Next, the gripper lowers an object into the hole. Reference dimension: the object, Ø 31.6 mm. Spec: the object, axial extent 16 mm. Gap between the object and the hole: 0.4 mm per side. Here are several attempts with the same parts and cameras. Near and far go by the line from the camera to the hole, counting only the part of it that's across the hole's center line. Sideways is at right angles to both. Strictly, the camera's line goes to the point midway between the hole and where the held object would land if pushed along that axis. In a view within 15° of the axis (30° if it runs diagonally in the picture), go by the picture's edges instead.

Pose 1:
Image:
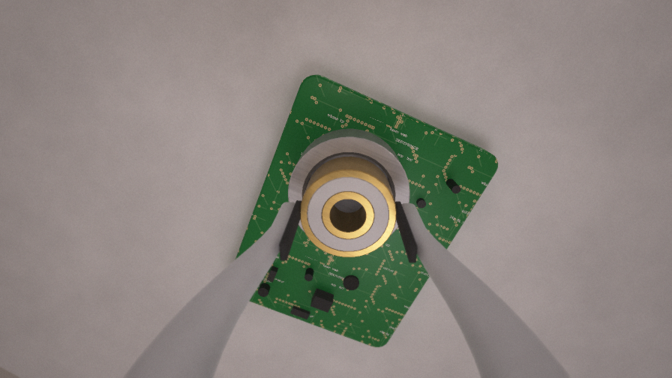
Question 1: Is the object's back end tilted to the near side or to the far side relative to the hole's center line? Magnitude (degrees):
0°

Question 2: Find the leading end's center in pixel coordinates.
(348, 197)

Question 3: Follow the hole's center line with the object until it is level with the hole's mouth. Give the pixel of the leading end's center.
(348, 197)

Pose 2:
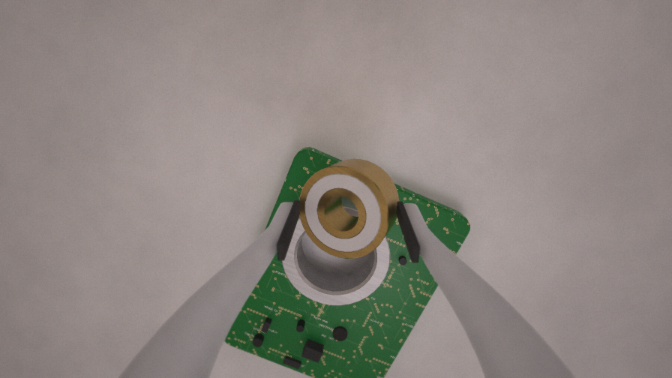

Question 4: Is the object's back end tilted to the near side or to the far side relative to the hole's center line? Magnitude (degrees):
0°

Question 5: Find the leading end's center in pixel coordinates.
(356, 201)

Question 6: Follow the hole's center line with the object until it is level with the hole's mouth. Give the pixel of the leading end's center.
(356, 195)

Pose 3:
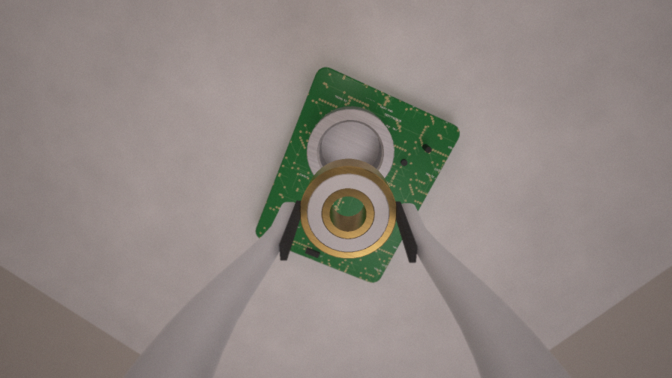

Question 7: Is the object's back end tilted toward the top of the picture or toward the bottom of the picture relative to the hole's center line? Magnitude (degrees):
Up, 5°

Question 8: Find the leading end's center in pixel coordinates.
(348, 200)

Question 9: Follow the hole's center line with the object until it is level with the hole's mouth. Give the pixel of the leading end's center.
(348, 165)

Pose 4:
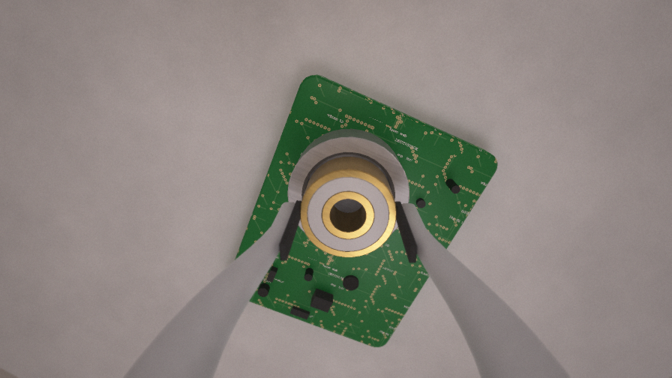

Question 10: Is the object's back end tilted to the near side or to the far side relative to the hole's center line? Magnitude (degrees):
0°

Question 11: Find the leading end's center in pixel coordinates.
(348, 198)

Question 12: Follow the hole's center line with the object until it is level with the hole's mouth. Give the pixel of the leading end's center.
(348, 197)

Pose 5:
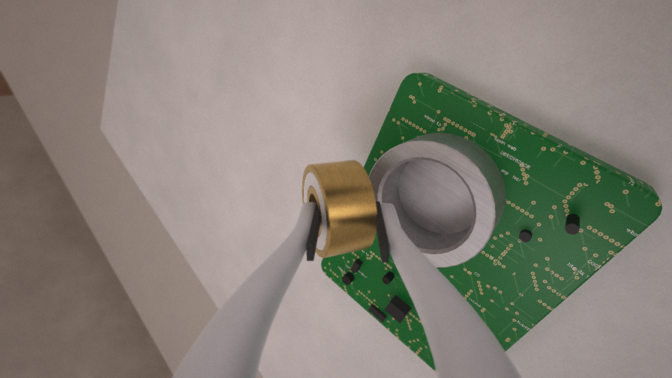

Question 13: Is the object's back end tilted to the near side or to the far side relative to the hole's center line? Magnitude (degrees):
Far side, 26°

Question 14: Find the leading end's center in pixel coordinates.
(356, 204)

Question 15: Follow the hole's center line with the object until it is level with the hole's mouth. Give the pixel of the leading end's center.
(370, 196)

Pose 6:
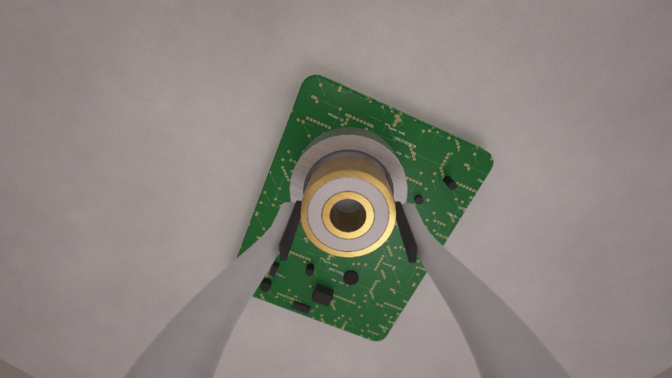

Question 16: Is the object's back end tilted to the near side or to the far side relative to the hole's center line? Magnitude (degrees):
0°

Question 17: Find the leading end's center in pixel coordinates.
(348, 198)

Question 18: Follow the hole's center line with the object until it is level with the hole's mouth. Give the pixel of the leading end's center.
(348, 193)
